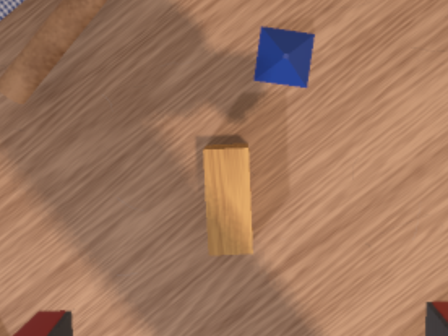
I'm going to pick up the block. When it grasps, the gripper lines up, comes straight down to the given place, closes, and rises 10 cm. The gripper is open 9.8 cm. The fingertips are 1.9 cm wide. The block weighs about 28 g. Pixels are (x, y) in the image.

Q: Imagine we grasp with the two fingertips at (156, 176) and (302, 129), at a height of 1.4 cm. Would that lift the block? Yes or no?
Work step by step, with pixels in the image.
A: Way in: clear.
The fingers overlap it by 1.0 cm from their tips.
Width at the pads: 3.1 cm
Once gripped, the pads press on it about 10° from head-on.
Weight: about 28 g
Center of mass: (229, 198), 2.9 cm horizontally from the middle of where it's gripped
The pads can hold that.
Answer: Yes
